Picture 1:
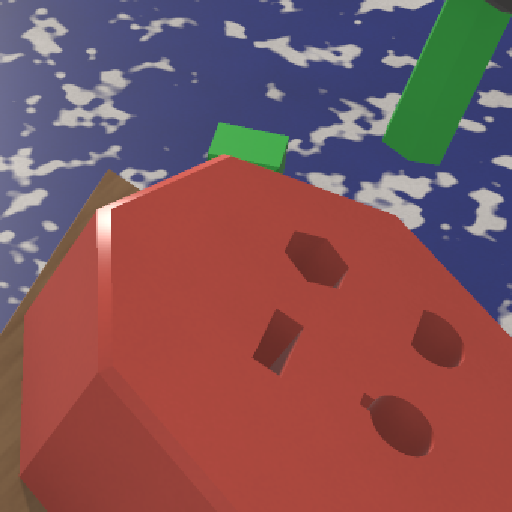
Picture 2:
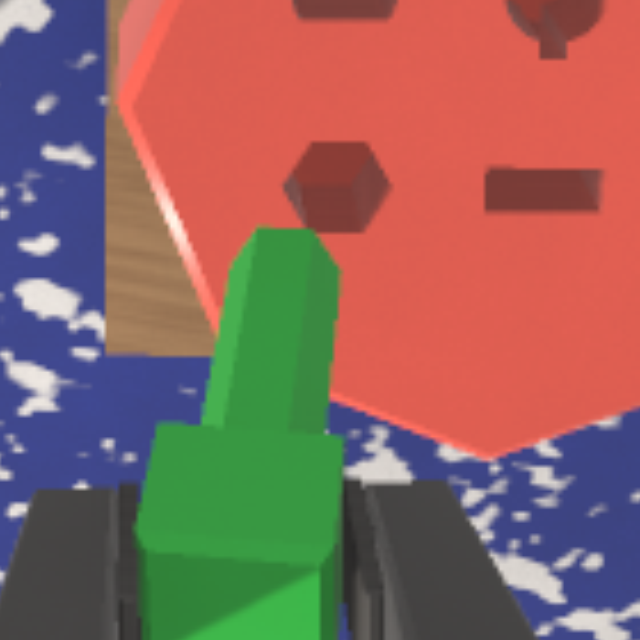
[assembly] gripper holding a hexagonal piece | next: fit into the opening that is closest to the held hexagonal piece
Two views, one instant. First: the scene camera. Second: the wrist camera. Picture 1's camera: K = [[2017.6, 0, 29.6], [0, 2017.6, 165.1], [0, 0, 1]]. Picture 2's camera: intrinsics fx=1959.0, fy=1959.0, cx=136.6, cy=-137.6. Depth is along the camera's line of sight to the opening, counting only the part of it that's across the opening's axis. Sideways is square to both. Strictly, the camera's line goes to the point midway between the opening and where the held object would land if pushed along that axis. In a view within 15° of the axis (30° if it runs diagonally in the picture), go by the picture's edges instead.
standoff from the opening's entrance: 22.8 mm
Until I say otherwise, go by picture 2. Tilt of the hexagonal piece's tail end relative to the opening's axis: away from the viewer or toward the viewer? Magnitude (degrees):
9.4° away
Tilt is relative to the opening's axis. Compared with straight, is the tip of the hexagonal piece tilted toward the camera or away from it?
The tip is tilted 9.4° toward the camera.
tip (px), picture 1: (412, 145)
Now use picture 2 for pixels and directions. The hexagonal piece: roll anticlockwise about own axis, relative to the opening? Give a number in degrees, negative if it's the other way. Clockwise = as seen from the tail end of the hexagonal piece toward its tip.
2.1
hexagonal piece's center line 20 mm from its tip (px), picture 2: (265, 407)
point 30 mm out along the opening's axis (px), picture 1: (420, 133)
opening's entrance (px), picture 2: (337, 187)
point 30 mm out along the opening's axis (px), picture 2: (368, 316)
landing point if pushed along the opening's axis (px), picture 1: (335, 239)
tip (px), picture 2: (286, 268)
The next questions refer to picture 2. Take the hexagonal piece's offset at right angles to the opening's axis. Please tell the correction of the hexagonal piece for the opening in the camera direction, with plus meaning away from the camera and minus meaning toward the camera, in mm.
+2.9 mm
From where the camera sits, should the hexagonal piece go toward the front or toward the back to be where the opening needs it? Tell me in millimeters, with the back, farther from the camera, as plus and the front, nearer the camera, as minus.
+2.9 mm
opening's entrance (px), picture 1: (317, 259)
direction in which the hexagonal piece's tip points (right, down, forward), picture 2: [0.16, -0.42, 0.89]
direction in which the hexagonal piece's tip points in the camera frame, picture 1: [-0.30, 0.82, 0.49]
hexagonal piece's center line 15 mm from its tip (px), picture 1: (451, 63)
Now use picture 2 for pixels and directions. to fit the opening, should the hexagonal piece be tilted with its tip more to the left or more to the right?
left
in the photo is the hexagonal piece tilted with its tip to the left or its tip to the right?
right
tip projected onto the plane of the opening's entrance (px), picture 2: (270, 175)
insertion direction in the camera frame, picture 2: [0.00, -0.24, 0.97]
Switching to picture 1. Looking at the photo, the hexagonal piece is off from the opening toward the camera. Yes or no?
No
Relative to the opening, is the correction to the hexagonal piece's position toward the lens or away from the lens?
Toward the lens
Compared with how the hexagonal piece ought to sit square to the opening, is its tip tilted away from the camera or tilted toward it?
Toward it
